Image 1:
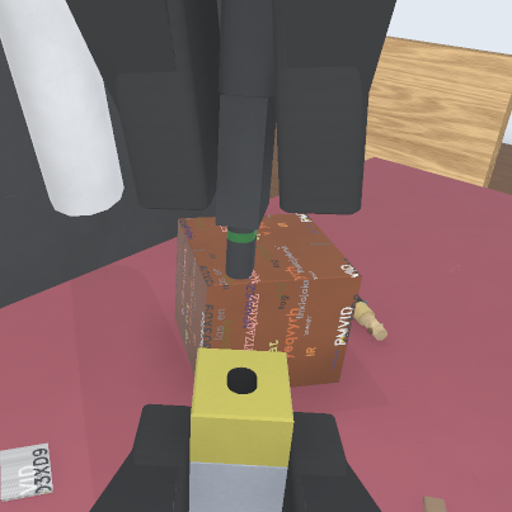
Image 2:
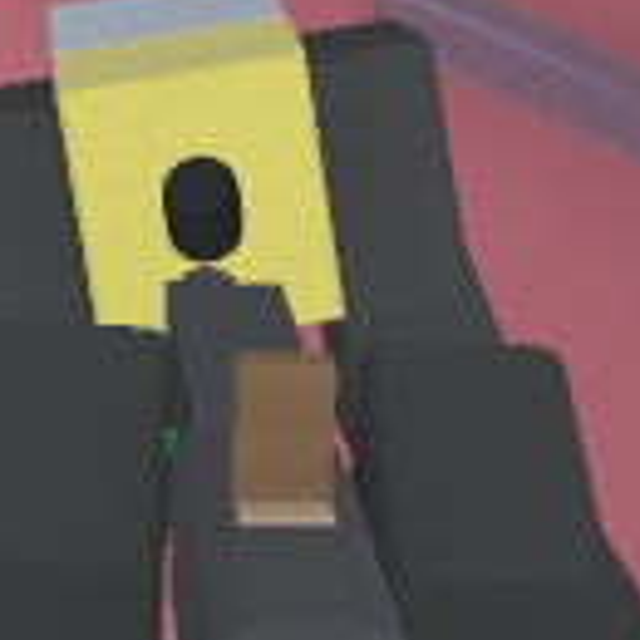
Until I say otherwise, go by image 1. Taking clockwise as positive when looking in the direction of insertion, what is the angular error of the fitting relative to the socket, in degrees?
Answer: 11°
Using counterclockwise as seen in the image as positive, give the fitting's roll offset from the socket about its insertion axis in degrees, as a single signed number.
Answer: -11
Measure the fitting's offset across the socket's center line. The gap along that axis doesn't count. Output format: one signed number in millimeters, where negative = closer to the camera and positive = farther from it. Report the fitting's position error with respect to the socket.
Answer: 0.8
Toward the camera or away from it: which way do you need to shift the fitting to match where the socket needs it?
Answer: Toward
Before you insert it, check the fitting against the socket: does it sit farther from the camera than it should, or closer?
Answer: Farther
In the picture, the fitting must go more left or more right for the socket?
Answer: More right
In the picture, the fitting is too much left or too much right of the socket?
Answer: Too much left
